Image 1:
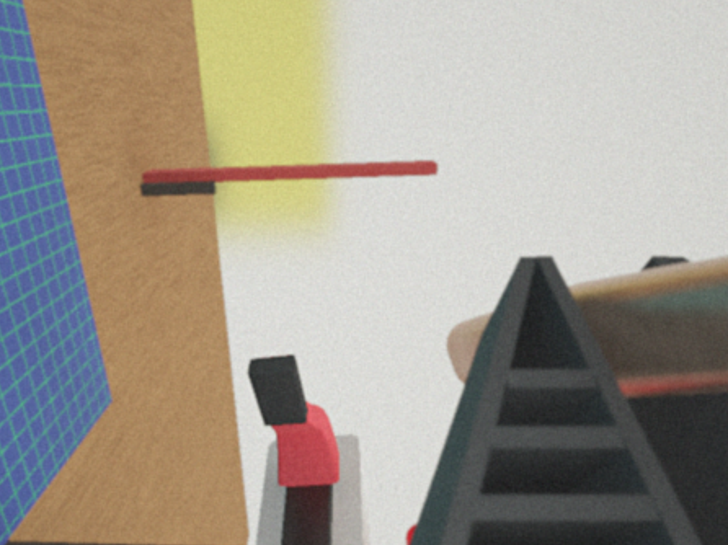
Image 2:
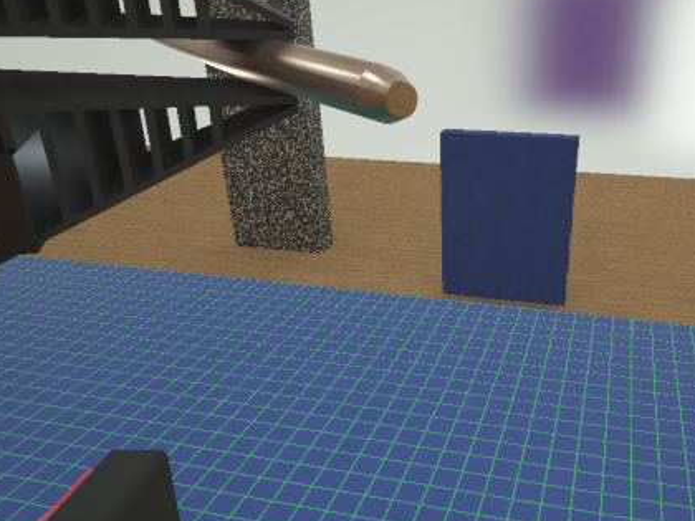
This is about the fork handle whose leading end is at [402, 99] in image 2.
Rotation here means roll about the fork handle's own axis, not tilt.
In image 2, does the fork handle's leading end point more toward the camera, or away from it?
Toward
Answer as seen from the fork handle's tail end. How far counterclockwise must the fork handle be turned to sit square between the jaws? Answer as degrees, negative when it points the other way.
-20
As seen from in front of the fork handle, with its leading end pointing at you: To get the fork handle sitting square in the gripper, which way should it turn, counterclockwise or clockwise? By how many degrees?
Counterclockwise, 20 deg
